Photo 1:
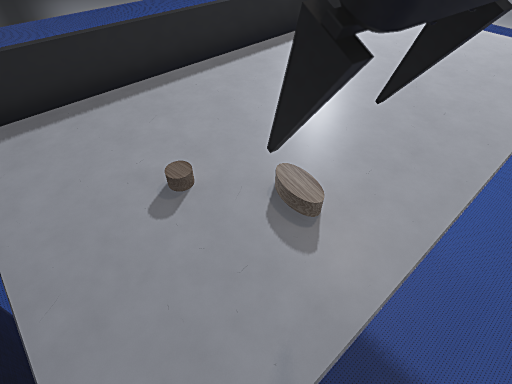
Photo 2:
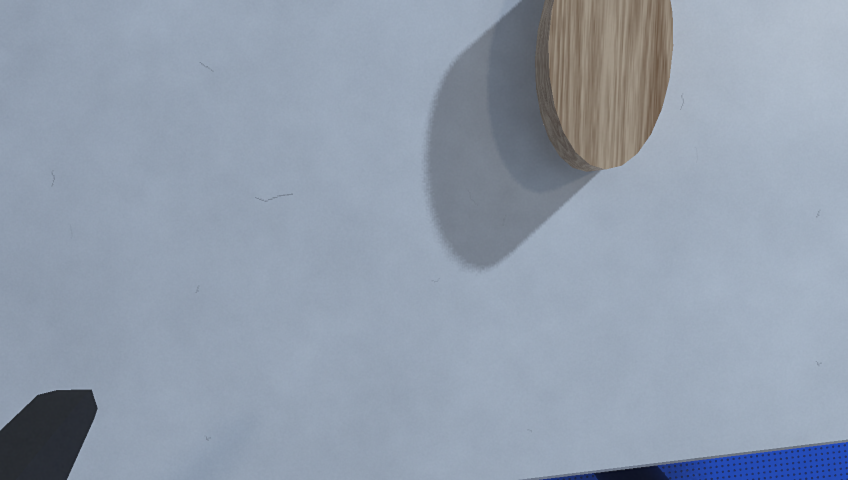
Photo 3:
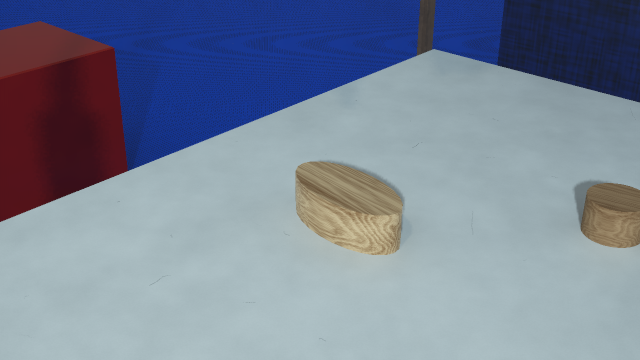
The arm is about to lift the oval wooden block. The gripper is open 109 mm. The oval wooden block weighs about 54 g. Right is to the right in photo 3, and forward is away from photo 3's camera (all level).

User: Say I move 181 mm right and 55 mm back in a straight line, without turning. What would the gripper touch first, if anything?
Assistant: Nothing
